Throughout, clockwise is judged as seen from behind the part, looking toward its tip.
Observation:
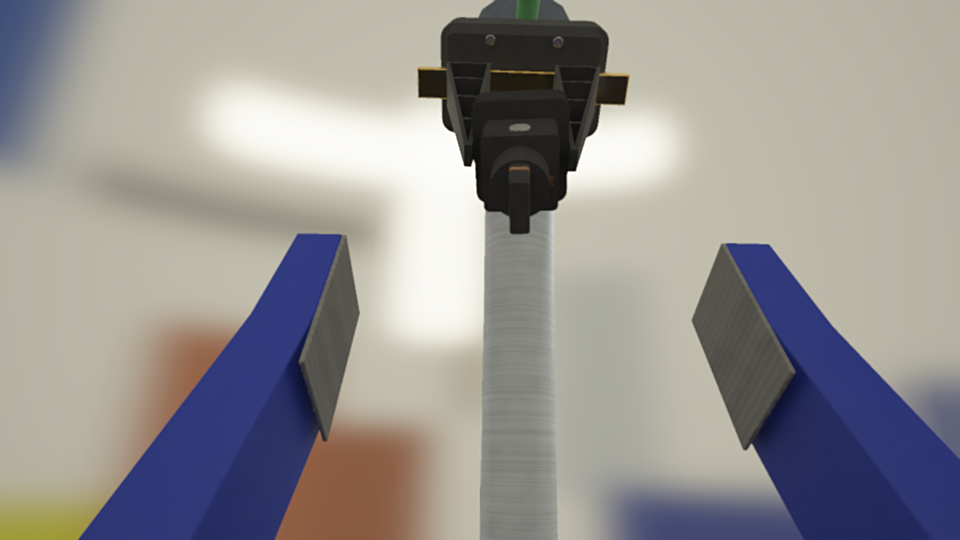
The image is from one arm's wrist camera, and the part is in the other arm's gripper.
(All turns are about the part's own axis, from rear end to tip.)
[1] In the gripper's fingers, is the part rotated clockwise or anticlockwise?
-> Clockwise
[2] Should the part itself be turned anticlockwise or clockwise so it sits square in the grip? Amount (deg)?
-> Anticlockwise, 4°
